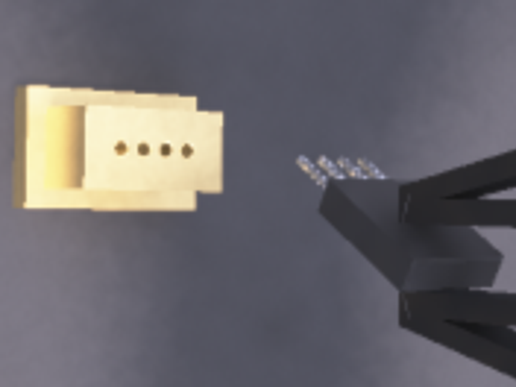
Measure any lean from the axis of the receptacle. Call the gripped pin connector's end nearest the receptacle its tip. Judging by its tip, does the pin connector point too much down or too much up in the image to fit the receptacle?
up
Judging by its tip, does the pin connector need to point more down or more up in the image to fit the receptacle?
down
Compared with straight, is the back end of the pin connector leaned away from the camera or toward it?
Toward the camera
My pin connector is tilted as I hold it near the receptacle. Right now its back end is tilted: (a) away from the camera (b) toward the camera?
b
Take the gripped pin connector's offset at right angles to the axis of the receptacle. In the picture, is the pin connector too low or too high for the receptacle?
It's too low in the picture.
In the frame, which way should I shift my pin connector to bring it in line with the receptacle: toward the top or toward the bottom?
top
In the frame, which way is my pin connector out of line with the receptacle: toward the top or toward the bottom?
bottom
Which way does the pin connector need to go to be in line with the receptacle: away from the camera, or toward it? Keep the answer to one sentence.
It needs to go toward the camera.
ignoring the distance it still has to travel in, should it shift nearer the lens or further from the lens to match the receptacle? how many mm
nearer the lens, 14.2 mm
